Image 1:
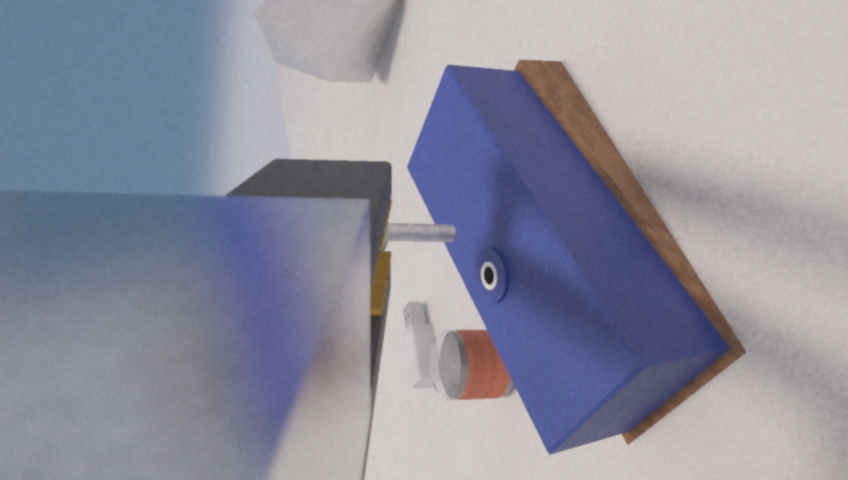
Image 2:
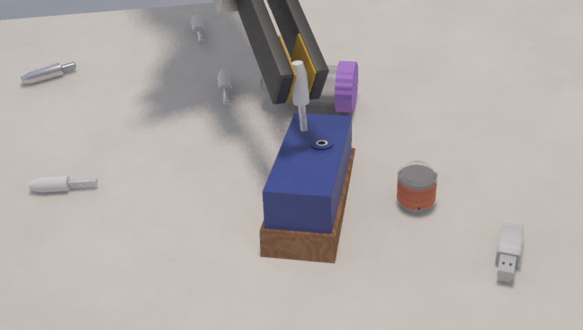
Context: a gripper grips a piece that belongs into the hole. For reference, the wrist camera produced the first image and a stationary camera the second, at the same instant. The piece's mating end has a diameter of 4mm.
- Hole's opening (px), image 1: (488, 275)
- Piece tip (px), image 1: (453, 233)
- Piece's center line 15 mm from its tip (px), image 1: (393, 232)
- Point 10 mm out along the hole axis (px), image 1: (452, 279)
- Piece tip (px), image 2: (304, 130)
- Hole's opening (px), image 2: (321, 142)
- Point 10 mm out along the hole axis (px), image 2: (321, 127)
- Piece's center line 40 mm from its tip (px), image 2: (297, 65)
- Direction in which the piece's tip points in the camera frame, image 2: [0.10, 0.85, 0.52]
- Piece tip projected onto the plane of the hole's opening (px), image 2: (304, 147)
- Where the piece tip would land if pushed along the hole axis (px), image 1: (492, 230)

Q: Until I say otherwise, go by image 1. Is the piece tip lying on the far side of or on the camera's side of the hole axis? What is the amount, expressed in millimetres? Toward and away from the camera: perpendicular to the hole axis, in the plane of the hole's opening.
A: Camera's side, 3 mm

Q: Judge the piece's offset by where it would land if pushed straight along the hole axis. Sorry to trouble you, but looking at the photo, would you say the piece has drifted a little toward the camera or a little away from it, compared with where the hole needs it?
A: toward

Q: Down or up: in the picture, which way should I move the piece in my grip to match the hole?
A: down

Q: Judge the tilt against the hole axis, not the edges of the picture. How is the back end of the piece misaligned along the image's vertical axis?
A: Tilted up
